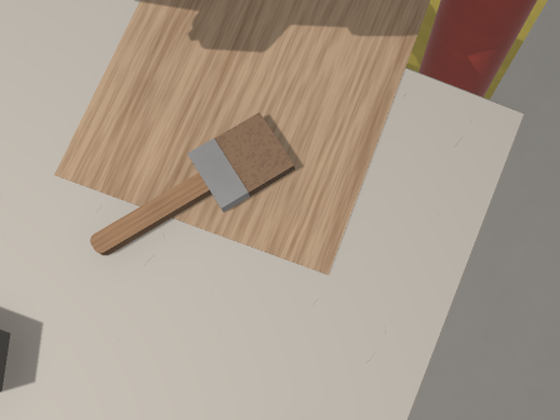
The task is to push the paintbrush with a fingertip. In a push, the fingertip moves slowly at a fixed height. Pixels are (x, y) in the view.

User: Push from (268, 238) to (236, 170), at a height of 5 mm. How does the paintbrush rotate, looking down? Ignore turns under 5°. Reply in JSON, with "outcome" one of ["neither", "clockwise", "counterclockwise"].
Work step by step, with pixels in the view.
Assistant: In the view, it goes mostly up.
The center of mass is at (209, 180).
The push's line passes right of the center of mass.
Pushing up, right of the center of mass, turns it counterclockwise.
Answer: {"outcome": "counterclockwise"}
